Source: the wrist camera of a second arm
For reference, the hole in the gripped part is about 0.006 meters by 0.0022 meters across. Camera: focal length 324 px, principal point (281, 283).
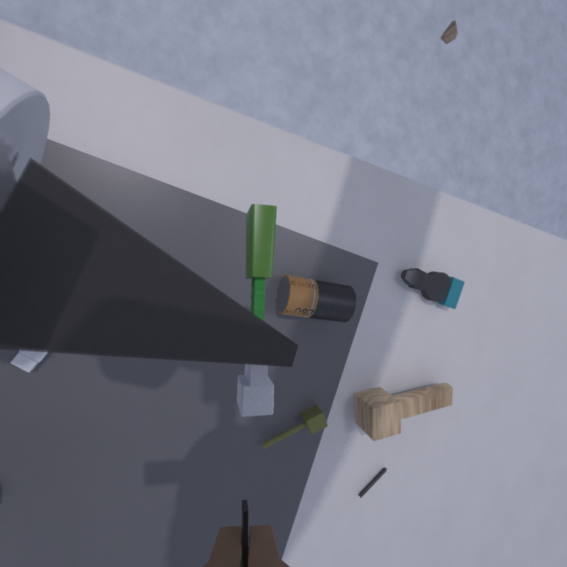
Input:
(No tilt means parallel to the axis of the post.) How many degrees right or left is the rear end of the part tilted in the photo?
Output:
2° right.

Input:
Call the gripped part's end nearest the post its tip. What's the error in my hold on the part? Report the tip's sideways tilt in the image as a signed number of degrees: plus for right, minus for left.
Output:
-2°

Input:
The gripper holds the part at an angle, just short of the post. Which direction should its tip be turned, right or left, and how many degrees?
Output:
Right, 2 degrees

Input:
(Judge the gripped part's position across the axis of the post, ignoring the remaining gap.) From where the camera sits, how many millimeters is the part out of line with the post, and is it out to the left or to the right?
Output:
3 mm, to the right

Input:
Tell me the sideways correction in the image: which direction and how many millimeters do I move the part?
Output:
Left, 3 mm

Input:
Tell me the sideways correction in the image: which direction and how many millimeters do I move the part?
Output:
Left, 3 mm

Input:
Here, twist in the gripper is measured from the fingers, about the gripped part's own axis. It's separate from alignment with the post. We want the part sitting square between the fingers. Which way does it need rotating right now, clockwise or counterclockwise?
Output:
It needs rotating counterclockwise, by 23°.
